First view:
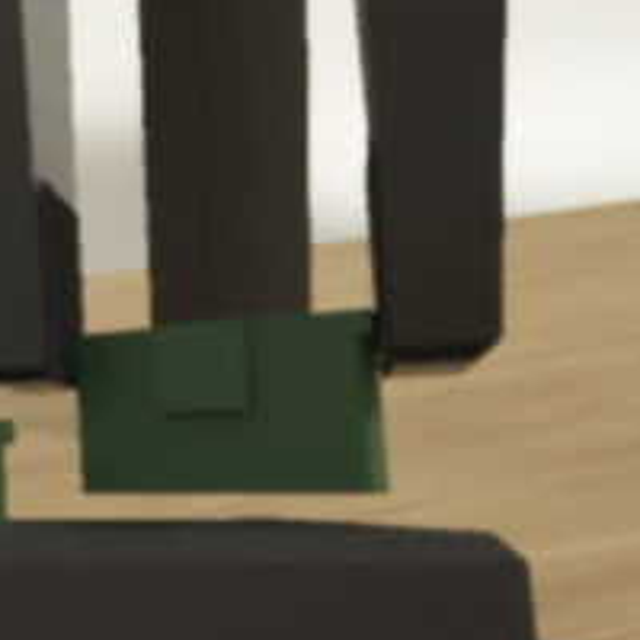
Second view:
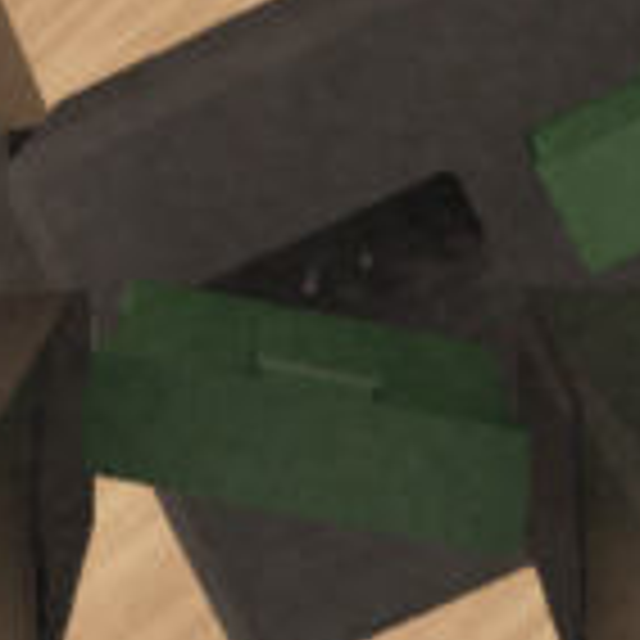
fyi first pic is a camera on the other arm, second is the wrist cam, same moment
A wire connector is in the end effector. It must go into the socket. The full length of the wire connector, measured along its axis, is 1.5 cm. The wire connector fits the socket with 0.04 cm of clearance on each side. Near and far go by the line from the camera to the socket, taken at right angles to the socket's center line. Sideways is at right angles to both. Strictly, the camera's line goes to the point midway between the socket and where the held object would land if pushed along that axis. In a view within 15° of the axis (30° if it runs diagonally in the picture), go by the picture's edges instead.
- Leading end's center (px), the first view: (227, 494)
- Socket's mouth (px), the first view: (216, 525)
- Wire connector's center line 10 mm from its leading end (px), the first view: (219, 379)
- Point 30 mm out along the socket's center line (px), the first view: (193, 178)
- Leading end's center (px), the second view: (301, 359)
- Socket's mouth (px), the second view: (310, 294)
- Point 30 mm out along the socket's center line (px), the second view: (320, 493)
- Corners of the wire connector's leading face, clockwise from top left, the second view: (130, 275), (492, 344), (474, 444), (112, 374)
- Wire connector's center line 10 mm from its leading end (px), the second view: (303, 420)
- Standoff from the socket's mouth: 3 mm
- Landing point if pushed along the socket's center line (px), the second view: (300, 345)
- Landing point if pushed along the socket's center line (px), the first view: (229, 524)

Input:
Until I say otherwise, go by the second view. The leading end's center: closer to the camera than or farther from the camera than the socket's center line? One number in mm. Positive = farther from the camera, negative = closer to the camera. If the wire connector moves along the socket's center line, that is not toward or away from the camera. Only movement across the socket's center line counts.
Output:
3

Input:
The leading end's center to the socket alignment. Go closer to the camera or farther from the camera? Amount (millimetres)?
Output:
Closer, 3 mm

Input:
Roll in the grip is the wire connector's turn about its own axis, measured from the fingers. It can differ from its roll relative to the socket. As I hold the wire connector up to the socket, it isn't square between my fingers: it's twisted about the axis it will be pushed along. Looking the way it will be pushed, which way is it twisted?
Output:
Clockwise

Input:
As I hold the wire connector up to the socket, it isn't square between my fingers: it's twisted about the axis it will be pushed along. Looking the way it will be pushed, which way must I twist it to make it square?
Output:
Counterclockwise

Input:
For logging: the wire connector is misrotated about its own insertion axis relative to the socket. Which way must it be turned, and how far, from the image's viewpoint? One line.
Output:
counterclockwise 36 degrees

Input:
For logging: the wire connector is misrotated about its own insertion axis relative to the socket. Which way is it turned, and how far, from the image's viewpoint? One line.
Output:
clockwise 36 degrees

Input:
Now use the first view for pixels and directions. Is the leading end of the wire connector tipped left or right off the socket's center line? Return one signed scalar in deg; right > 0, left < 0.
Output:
0

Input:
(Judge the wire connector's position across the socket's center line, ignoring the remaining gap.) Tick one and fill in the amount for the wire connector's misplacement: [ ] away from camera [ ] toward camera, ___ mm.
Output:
Away from camera, 3 mm

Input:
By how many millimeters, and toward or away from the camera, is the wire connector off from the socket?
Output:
3 mm away from the camera.
